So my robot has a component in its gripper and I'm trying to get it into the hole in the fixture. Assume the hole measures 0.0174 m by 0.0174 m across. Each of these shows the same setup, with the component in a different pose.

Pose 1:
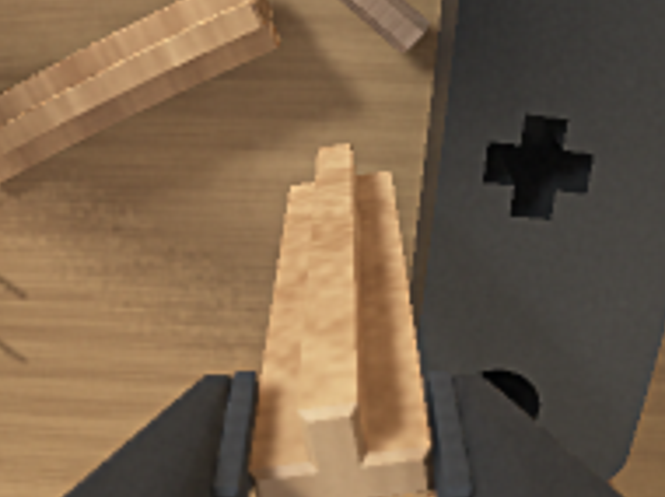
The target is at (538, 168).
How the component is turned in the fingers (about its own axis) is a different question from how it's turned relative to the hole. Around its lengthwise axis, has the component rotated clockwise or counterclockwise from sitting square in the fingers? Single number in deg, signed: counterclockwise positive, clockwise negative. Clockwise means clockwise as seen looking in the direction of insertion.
9.6
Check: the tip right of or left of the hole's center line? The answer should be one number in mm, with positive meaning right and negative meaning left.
-31

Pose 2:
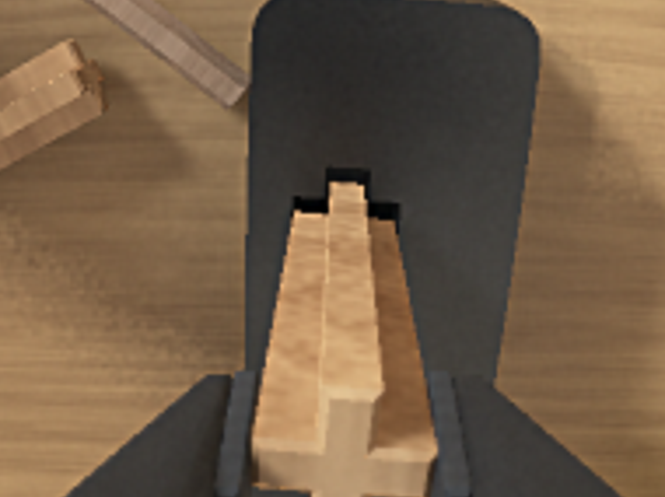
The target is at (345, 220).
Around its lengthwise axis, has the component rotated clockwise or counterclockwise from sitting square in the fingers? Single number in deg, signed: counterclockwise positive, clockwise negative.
-5.5
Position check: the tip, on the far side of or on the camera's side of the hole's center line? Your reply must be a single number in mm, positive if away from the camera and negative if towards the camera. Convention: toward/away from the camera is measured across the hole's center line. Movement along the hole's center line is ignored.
0
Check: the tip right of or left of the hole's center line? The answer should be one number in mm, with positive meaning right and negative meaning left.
0

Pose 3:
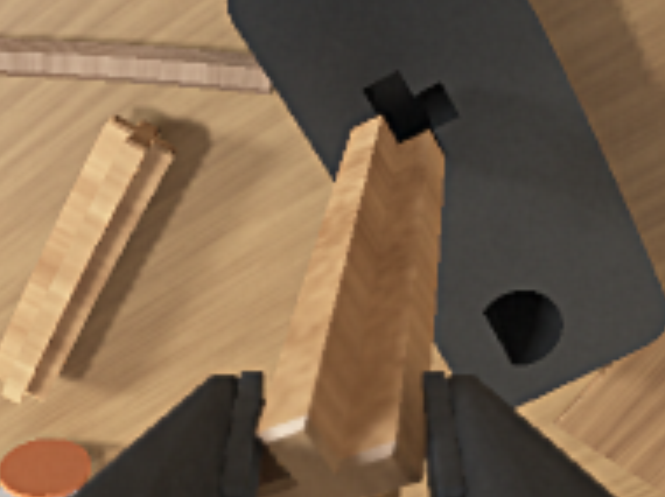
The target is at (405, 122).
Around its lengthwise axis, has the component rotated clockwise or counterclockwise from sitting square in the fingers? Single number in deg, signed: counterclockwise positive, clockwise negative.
29.6
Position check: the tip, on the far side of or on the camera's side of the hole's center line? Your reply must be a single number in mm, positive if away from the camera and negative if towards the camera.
0
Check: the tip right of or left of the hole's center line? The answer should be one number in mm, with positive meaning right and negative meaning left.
-3

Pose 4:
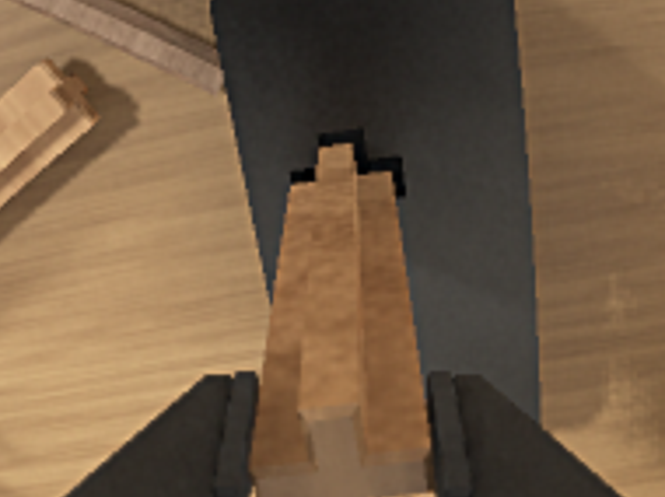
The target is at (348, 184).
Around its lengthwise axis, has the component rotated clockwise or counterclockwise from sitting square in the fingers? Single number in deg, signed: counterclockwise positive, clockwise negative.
8.5
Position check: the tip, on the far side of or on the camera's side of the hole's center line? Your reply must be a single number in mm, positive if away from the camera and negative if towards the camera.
0
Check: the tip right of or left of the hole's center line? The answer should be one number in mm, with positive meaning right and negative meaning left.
-1

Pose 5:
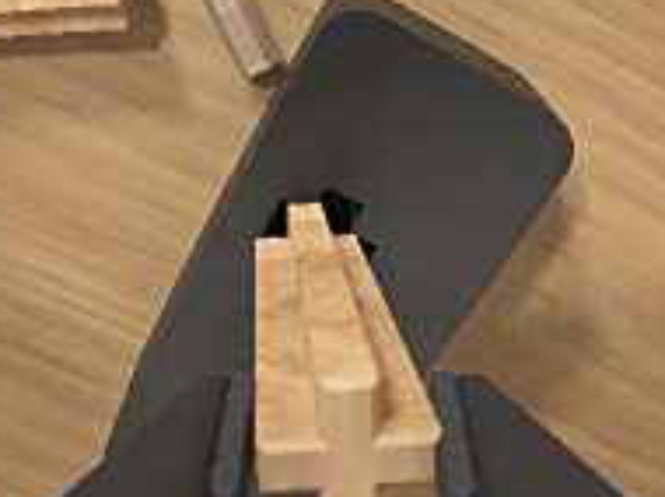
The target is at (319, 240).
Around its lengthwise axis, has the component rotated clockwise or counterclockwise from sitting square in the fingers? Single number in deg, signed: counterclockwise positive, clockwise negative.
1.1
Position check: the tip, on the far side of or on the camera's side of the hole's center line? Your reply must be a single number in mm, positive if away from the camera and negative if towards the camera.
0
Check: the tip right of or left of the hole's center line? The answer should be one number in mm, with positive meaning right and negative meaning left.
-2

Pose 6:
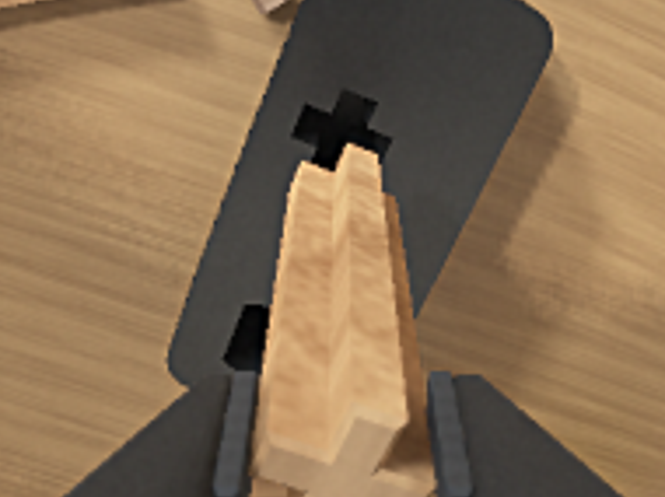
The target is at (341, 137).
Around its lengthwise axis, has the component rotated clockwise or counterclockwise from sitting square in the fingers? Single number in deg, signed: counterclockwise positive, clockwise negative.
-22.6
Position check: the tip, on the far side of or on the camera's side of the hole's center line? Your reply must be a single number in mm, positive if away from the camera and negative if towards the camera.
0
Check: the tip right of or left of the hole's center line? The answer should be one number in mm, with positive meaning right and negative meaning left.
0

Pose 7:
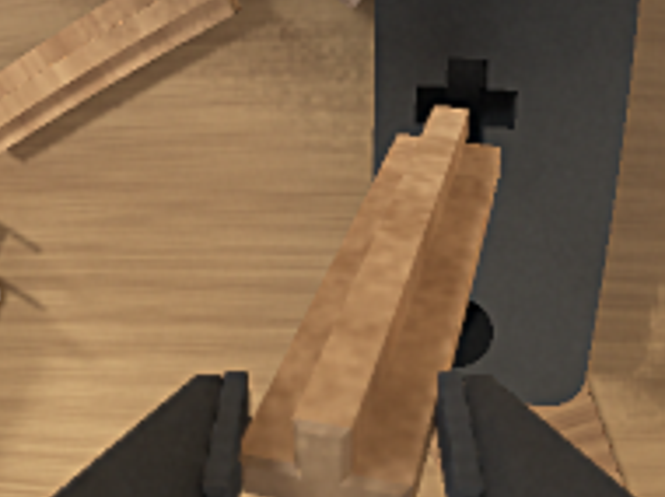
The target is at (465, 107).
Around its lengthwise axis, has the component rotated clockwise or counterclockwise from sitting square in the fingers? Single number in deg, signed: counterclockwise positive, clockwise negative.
-0.4
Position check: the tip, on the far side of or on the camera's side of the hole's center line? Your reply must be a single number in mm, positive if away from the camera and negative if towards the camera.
0
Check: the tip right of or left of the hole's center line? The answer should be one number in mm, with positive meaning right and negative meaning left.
-3

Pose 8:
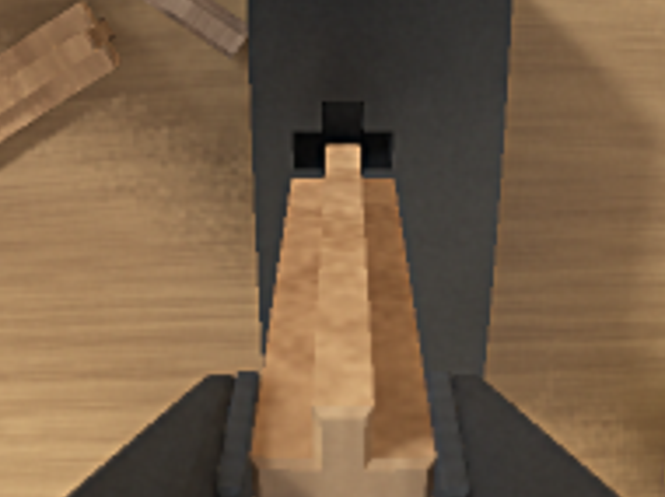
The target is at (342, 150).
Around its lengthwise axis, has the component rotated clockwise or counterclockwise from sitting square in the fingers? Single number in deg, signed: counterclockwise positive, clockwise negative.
0.0
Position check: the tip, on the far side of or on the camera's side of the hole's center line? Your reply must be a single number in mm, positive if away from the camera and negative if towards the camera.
0
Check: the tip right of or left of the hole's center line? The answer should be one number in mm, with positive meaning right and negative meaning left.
0
